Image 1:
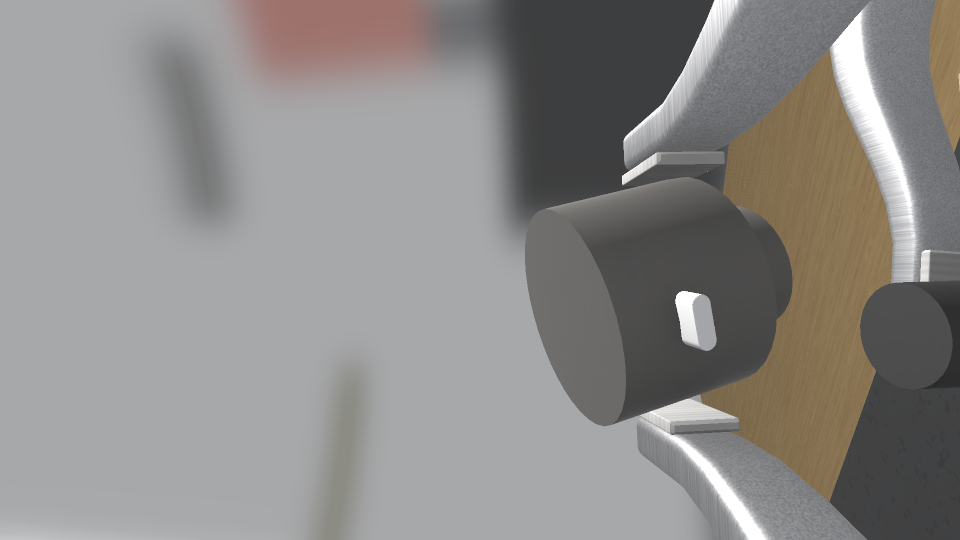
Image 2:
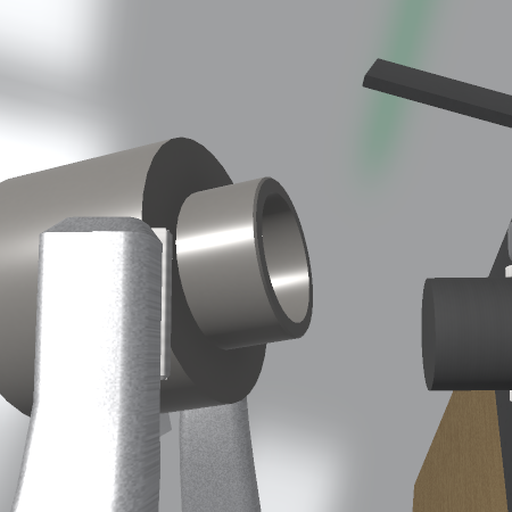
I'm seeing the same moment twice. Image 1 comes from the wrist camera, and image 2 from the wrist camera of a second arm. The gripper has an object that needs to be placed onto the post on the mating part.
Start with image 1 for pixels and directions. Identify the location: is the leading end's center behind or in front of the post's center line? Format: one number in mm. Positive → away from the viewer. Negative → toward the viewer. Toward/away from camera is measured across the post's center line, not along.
10
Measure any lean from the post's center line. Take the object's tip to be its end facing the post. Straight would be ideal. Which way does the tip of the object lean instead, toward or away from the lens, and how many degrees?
Away from the lens, 7°
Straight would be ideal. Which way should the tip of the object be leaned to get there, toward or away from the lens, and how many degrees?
Toward the lens, 7°
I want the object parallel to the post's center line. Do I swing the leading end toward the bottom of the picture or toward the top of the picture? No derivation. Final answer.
down
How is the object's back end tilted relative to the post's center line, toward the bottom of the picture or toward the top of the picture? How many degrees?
13 deg down
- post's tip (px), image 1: (901, 335)
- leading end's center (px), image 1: (744, 265)
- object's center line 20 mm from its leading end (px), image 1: (647, 293)
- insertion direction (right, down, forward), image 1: [1.00, -0.03, 0.07]
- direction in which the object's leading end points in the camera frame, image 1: [0.95, -0.24, 0.22]
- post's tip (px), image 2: (427, 334)
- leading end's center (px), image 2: (287, 257)
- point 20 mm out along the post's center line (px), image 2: (298, 335)
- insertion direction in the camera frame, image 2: [1.00, -0.01, 0.00]
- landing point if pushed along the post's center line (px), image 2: (437, 256)
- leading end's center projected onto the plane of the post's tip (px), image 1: (849, 262)
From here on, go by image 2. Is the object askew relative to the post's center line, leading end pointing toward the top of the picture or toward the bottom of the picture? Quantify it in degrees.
9 deg up
